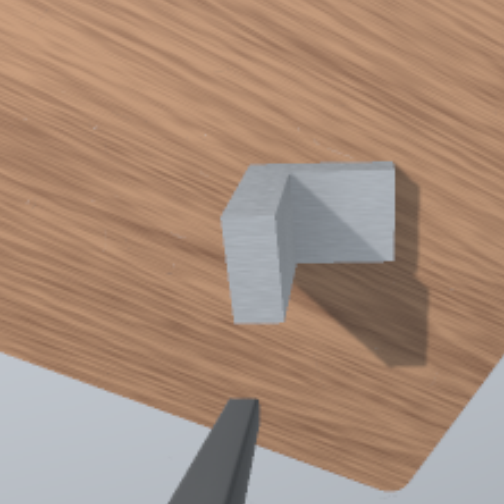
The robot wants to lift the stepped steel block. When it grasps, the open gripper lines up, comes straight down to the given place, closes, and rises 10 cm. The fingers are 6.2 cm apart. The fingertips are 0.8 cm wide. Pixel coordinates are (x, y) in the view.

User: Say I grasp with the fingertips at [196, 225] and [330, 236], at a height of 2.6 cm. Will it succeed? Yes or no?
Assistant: Yes
